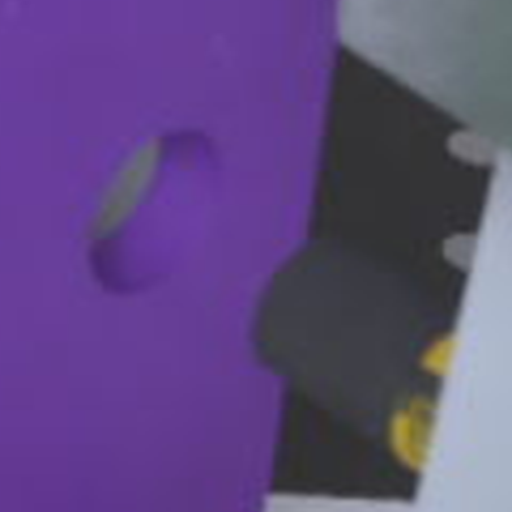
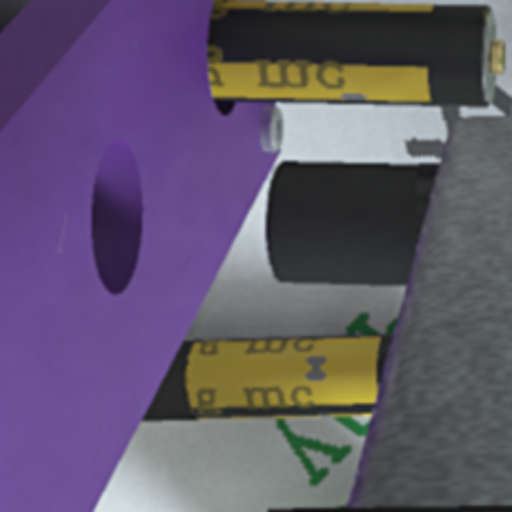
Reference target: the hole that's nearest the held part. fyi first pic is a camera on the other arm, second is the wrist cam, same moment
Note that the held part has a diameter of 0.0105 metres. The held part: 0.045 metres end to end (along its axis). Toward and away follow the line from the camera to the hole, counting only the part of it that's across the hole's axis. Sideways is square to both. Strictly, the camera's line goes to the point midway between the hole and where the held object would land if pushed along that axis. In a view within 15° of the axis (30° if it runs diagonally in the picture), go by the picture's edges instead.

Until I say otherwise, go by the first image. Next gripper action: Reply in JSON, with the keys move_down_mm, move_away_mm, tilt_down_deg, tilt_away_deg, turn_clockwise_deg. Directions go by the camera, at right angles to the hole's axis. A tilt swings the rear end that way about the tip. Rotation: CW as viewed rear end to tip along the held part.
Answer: {"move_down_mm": 0.2, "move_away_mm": 0.0, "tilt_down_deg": 0, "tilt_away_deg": 0, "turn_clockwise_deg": 0}
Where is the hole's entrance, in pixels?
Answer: (156, 212)
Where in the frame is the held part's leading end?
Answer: (298, 299)
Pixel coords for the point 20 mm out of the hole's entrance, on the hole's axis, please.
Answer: (359, 342)
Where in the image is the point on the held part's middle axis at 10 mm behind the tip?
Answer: (406, 369)
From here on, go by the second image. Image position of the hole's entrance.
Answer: (118, 216)
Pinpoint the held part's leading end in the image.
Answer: (278, 221)
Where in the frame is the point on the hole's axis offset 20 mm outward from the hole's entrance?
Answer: (346, 223)
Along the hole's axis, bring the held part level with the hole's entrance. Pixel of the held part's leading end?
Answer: (117, 216)
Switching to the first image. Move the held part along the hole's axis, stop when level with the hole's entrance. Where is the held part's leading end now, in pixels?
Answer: (158, 209)
